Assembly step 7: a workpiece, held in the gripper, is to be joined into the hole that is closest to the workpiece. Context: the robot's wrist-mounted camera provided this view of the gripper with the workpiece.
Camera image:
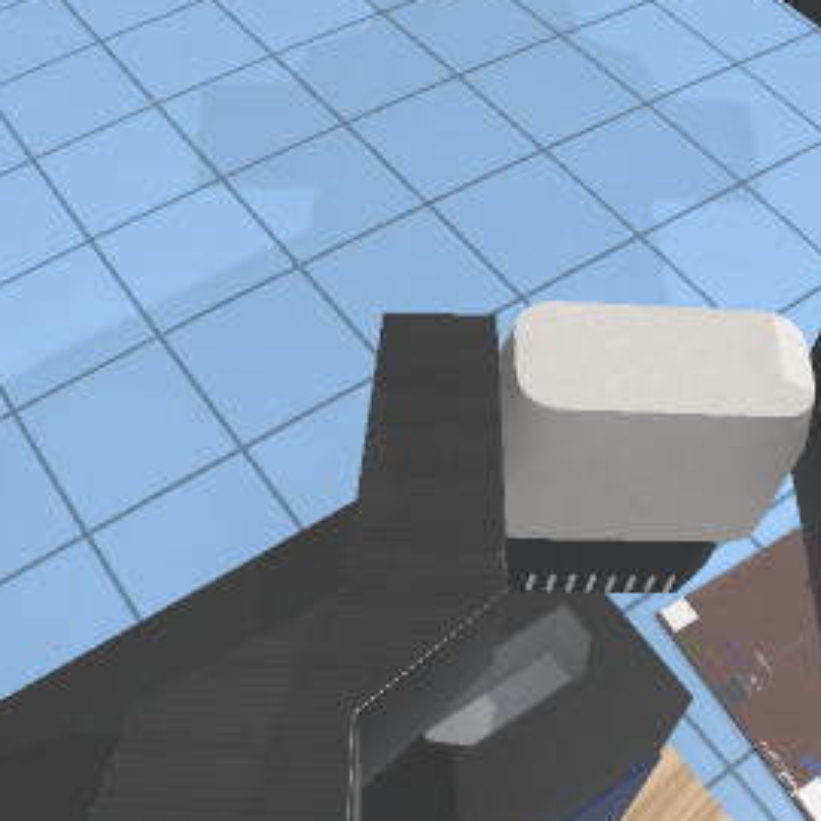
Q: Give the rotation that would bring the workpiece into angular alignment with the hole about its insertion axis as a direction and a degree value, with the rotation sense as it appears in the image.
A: anticlockwise 35 deg
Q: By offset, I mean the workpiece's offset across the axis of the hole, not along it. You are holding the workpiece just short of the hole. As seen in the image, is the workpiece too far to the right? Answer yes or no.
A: Yes
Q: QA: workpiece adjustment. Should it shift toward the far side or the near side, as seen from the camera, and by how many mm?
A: Near side, 4.7 mm
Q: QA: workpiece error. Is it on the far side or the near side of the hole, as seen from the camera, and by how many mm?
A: Far side, 4.7 mm
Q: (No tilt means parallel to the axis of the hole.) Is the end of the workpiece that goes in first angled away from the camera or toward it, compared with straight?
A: away
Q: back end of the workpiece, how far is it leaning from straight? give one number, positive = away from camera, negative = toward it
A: -2°
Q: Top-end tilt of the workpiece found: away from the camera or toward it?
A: The top end is tilted 2° toward the camera.
